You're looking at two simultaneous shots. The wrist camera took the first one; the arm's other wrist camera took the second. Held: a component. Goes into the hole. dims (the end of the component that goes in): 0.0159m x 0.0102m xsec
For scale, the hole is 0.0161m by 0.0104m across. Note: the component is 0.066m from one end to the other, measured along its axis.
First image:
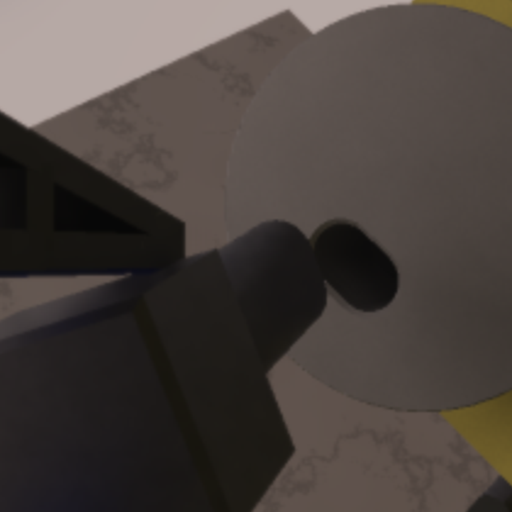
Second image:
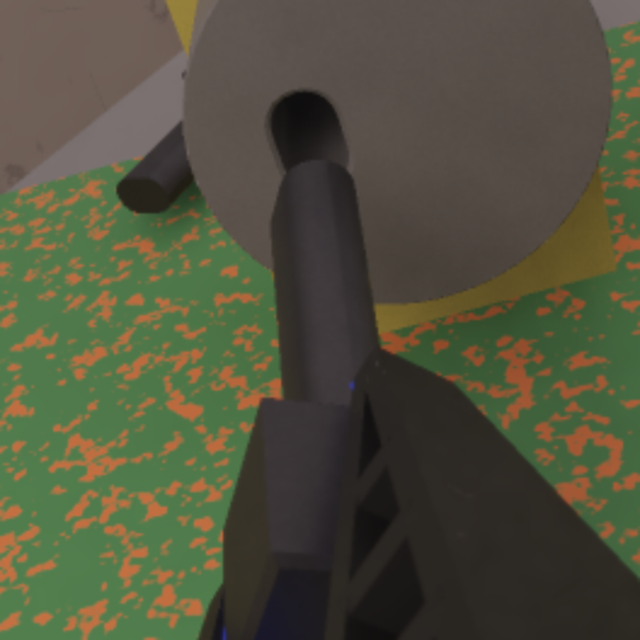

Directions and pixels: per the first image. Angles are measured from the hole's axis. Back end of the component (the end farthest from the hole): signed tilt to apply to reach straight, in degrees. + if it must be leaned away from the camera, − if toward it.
6°
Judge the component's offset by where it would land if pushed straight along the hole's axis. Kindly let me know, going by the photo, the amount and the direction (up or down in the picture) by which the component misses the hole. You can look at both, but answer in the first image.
Up, 2 mm
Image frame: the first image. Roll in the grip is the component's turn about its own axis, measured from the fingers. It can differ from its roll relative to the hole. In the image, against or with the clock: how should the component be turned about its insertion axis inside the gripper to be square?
with the clock
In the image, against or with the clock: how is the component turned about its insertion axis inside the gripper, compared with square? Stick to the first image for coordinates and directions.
against the clock
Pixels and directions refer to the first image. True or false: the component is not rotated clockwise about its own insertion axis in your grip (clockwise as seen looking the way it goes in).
True
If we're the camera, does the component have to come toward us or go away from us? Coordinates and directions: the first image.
toward us
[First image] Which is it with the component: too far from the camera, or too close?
Too far from the camera, 1 mm.
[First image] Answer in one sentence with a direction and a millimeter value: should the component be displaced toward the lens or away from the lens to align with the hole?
It should be displaced 1 mm toward the lens.
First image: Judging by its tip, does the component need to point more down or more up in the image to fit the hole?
down
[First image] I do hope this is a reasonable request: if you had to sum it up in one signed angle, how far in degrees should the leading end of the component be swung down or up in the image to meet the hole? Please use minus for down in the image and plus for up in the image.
-10°
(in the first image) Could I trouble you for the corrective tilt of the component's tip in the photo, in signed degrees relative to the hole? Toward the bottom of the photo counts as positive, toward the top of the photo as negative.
+10°
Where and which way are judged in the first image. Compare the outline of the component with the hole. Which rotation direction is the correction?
Counterclockwise
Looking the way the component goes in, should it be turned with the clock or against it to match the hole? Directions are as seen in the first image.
Against it
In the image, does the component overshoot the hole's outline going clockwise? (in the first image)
Yes.
